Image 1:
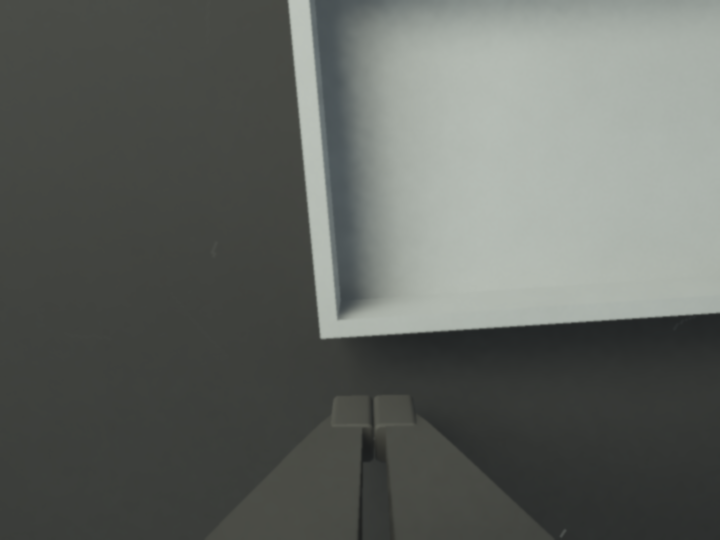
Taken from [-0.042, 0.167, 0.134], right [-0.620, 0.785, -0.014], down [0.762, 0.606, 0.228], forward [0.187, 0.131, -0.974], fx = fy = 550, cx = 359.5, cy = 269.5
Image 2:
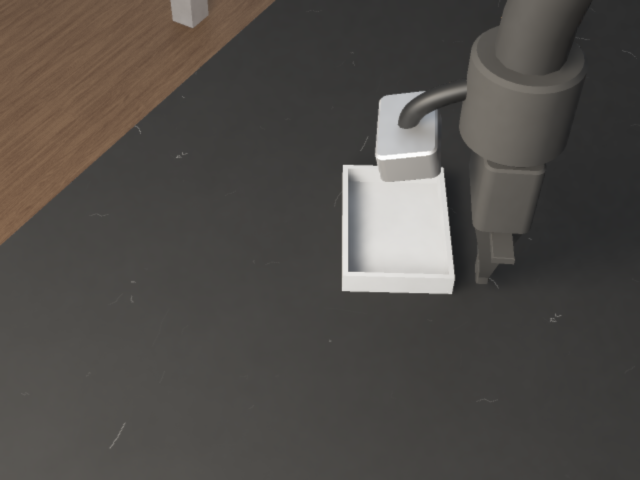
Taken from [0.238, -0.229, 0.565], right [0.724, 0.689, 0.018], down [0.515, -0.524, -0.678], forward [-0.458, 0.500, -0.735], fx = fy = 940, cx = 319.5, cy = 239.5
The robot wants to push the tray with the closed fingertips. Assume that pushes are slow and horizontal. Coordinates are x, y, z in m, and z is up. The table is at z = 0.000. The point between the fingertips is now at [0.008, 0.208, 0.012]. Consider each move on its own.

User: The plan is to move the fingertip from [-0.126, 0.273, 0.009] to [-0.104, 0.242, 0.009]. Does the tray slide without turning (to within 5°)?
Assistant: Yes.

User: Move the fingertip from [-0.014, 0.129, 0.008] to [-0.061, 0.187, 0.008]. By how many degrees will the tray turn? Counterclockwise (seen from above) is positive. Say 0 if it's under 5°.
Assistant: 0

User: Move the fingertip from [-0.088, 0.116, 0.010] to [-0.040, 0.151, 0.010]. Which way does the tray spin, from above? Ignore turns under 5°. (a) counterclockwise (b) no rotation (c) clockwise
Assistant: a

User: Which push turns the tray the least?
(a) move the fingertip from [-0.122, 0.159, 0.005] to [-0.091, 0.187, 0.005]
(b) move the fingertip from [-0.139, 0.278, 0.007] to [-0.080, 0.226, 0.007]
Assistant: (a)

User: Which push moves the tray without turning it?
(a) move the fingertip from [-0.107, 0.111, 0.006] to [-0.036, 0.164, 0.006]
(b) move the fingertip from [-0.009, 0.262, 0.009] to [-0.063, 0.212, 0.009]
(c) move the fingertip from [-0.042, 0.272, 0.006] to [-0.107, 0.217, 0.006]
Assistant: (b)

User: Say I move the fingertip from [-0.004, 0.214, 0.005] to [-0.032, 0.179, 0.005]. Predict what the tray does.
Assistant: It slides, and turns clockwise by about 20° (seen from above).
